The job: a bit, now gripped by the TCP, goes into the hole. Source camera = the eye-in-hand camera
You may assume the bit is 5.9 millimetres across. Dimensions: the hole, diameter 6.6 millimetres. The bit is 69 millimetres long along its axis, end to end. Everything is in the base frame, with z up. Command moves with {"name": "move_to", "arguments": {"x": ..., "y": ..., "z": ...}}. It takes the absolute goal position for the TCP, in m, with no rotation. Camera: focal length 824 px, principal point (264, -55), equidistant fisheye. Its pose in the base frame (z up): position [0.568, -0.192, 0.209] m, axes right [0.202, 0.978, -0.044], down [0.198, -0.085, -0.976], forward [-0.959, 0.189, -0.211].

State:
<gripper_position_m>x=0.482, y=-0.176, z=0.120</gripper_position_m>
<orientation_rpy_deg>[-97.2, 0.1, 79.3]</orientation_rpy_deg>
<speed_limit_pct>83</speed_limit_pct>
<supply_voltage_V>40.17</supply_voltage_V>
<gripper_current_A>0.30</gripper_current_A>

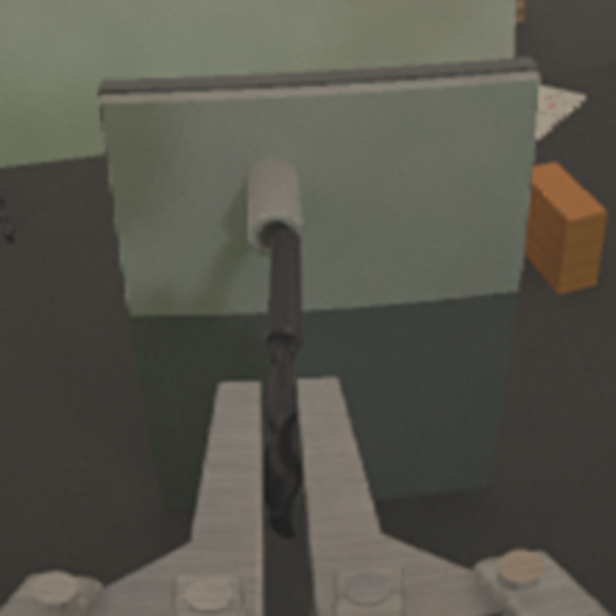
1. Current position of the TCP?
x=0.482, y=-0.176, z=0.120
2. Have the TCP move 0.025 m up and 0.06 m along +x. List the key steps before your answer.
Now at x=0.482, y=-0.176, z=0.120
Move by x=0.060, y=0.000, z=0.025
x: 0.482 + 0.060 = 0.542
y: -0.176 + 0.000 = -0.176
z: 0.120 + 0.025 = 0.145
Final answer: {"name": "move_to", "arguments": {"x": 0.542, "y": -0.176, "z": 0.145}}
